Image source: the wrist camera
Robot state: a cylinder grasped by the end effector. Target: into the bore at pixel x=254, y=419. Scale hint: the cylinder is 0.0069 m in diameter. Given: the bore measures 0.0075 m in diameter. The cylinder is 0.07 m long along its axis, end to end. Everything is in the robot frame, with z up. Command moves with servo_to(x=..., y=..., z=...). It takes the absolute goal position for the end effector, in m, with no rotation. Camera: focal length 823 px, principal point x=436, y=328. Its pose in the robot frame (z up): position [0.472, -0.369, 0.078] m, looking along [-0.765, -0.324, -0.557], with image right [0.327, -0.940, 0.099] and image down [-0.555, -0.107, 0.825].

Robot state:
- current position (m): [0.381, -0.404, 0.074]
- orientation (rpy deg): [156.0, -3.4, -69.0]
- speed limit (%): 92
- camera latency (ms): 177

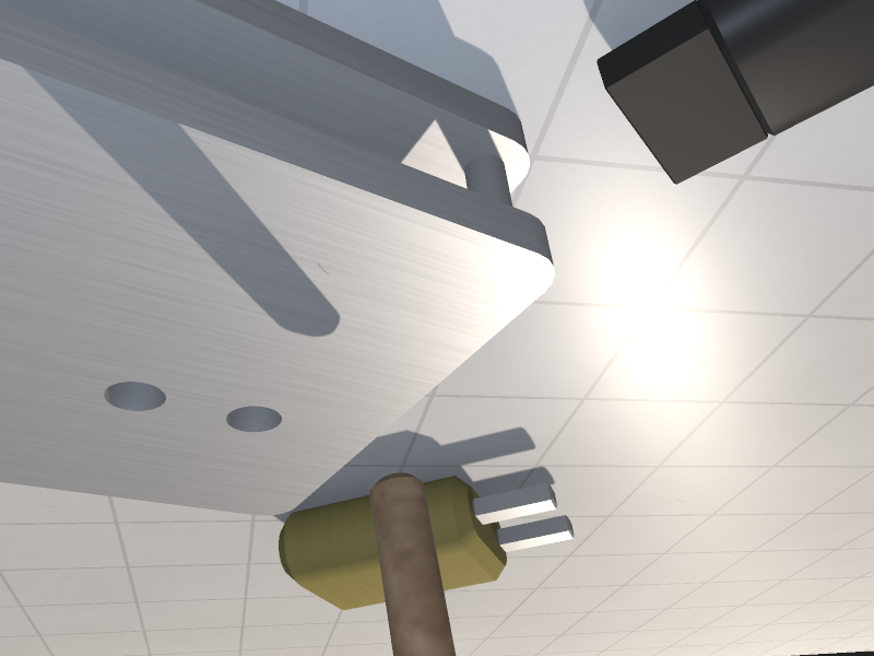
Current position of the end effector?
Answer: [0.381, -0.404, 0.074]
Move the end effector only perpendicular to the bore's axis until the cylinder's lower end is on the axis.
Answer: servo_to(x=0.372, y=-0.387, z=0.074)
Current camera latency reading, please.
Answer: 177 ms
